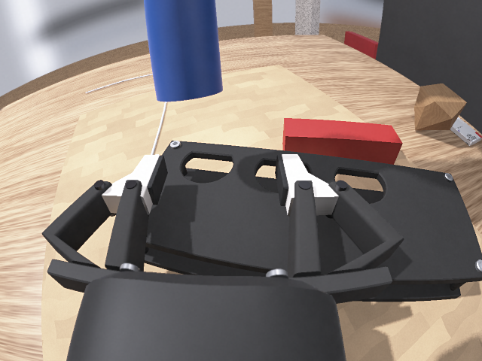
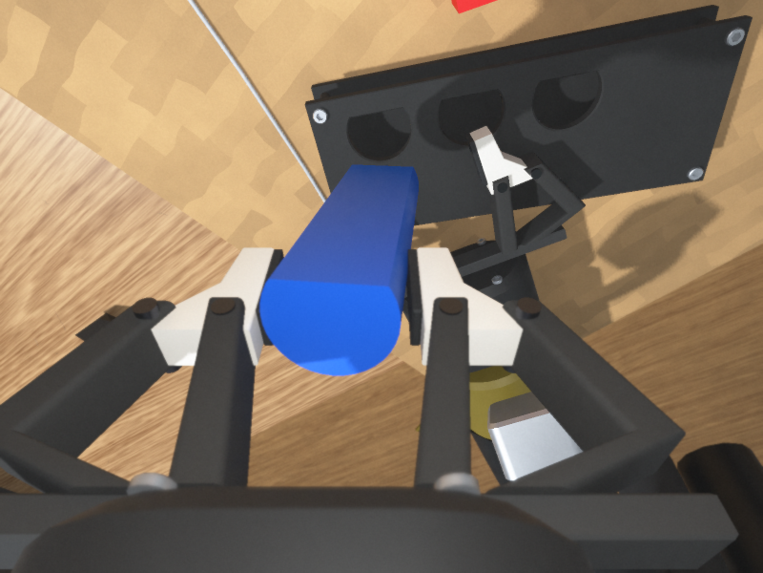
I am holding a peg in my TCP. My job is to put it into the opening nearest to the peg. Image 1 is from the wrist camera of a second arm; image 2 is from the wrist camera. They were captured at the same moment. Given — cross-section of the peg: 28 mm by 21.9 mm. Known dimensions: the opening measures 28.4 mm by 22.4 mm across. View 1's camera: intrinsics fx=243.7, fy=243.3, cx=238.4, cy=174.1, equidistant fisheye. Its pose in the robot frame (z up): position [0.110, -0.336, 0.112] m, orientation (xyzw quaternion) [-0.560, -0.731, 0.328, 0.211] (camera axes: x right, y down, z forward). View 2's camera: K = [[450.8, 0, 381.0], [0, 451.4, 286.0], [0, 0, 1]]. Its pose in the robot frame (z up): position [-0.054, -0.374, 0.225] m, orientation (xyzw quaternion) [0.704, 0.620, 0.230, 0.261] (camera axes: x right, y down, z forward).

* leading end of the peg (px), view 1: (189, 93)
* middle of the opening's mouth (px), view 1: (206, 163)
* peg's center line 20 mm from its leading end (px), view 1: (184, 46)
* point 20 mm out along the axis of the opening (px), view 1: (200, 132)
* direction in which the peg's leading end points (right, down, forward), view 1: [0.07, 0.86, 0.50]
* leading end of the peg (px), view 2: (382, 186)
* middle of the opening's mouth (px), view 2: (379, 131)
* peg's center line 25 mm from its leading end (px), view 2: (374, 207)
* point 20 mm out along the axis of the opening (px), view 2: (379, 150)
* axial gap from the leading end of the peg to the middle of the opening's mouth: 42.8 mm
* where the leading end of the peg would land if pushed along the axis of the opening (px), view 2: (382, 140)
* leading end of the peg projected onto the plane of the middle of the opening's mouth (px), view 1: (204, 168)

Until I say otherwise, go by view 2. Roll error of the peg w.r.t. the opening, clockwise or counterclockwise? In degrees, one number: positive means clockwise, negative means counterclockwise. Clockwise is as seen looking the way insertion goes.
+11

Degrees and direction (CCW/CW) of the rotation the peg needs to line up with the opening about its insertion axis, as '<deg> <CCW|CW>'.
11 CCW

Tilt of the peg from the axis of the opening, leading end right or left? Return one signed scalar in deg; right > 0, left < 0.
+6

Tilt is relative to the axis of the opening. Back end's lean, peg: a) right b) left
b

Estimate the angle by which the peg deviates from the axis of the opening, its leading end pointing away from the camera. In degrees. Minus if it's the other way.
+13

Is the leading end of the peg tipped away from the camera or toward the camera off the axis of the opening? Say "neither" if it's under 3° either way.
away

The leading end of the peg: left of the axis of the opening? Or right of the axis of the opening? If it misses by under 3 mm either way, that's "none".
none

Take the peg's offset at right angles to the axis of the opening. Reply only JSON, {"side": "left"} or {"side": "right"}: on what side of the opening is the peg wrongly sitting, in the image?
{"side": "right"}

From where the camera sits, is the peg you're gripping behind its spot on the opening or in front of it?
Behind

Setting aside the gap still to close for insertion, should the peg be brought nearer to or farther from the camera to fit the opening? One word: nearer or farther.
nearer
